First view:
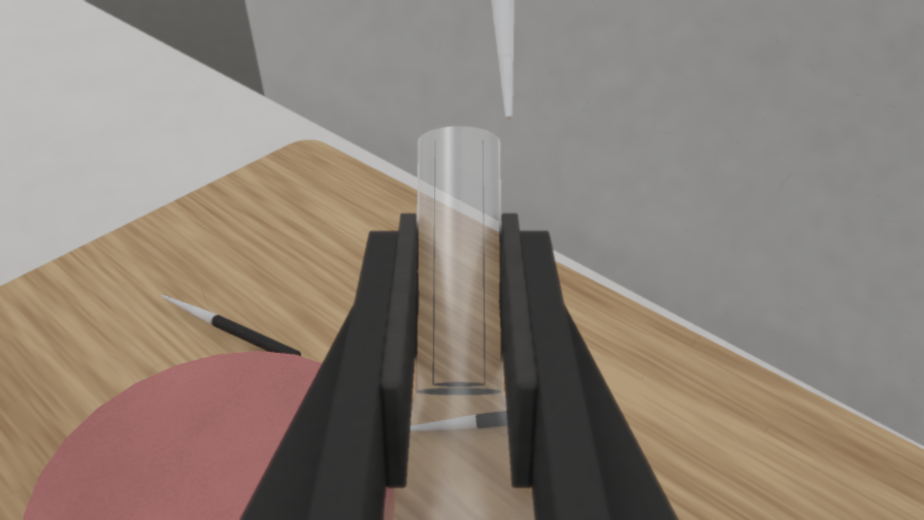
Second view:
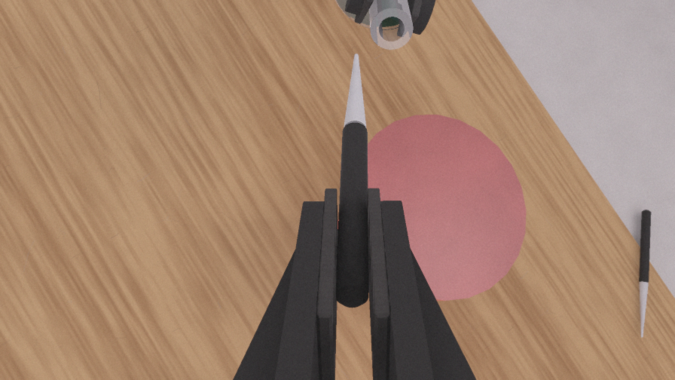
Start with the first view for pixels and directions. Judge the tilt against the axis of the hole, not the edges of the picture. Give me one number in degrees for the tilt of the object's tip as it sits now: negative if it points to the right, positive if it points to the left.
-2°

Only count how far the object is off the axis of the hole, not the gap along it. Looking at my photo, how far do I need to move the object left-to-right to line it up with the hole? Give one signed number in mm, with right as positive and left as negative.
-7.8 mm

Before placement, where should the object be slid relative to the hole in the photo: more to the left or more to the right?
It should be slid more to the left.

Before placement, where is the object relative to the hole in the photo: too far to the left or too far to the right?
It's too far to the right.

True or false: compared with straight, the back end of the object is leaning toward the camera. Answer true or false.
false

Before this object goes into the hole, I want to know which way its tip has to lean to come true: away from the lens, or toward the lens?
Away from the lens

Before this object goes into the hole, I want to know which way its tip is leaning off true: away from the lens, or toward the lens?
Toward the lens

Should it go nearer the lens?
Yes

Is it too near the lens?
No

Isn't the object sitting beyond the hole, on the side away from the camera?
Yes
